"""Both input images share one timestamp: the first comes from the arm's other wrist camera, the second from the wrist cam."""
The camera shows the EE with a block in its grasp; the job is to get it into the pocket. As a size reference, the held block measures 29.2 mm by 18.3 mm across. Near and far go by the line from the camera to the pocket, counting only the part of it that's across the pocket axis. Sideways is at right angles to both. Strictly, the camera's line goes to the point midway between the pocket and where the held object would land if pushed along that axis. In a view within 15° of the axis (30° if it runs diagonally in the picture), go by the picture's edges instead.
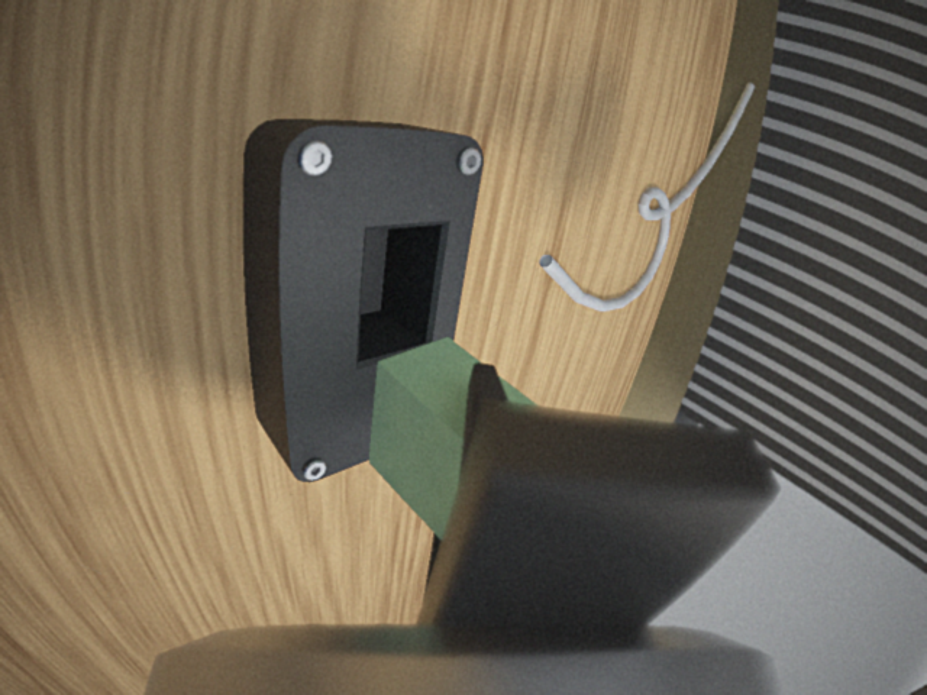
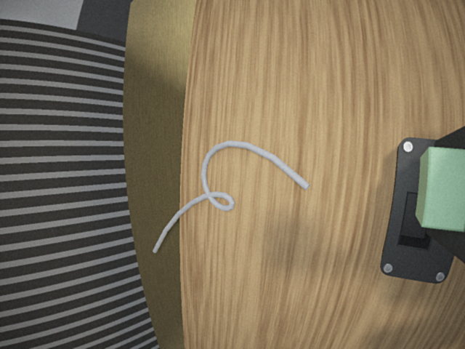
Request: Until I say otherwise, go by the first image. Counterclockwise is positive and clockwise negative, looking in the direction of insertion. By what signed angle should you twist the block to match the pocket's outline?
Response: -2°
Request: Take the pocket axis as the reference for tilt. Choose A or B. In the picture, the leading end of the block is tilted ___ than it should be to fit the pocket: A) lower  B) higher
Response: B
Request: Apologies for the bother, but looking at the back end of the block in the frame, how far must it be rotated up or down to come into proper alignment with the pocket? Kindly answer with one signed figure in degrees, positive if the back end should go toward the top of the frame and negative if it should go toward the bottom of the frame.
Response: +2°
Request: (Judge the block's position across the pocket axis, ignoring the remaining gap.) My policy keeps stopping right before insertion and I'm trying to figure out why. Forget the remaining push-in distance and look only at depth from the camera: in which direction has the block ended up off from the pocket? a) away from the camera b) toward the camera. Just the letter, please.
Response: a
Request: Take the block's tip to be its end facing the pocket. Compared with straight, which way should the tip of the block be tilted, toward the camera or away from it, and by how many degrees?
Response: Away from the camera, 6°
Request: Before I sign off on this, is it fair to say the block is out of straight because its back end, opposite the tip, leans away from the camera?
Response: Yes
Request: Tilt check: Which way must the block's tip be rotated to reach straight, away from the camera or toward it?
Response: The tip must be rotated 6° away from the camera.
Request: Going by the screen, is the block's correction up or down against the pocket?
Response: The correction is up on the screen.
